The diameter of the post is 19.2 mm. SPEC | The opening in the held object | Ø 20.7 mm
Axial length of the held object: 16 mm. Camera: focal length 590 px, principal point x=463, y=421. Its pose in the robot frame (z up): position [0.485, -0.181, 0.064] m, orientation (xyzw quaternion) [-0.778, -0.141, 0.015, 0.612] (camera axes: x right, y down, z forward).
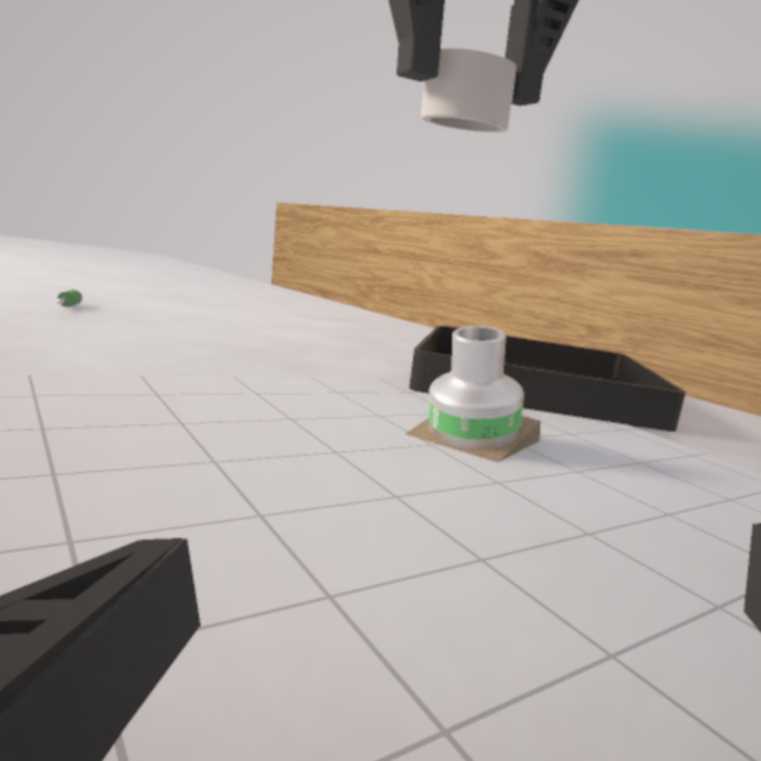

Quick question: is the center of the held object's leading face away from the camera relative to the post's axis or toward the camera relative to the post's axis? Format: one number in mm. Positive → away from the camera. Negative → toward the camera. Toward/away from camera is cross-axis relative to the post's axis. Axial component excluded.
-13
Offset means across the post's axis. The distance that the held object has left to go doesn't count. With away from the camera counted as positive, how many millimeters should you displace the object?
13 mm
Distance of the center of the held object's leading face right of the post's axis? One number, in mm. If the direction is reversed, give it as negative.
-8
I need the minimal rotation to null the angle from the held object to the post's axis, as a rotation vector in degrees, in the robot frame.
[8, -3, 0]
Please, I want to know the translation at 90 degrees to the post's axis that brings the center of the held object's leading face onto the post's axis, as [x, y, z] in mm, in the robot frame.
[4.2, 13.6, 3.4]
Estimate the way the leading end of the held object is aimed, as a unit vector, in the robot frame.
[0.01, 0.09, -1.00]
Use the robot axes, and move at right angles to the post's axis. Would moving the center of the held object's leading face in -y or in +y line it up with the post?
+y
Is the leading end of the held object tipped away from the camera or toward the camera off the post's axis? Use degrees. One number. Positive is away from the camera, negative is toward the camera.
-7
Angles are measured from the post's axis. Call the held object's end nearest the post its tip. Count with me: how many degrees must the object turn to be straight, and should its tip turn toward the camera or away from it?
7 degrees, away from the camera.
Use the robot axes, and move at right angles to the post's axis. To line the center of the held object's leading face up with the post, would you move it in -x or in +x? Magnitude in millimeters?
+x, 4 mm
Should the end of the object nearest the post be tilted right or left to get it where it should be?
right
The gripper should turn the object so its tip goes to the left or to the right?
So the tip goes to the right.
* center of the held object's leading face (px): x=464, y=124
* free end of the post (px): x=479, y=333
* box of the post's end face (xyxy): [453, 325, 505, 342]
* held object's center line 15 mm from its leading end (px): x=471, y=66
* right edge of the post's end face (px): x=505, y=334
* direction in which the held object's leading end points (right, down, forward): [-0.12, 0.94, 0.33]
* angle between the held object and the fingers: 0 degrees
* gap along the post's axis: 68 mm
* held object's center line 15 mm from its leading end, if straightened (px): x=466, y=65
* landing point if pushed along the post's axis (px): x=457, y=344
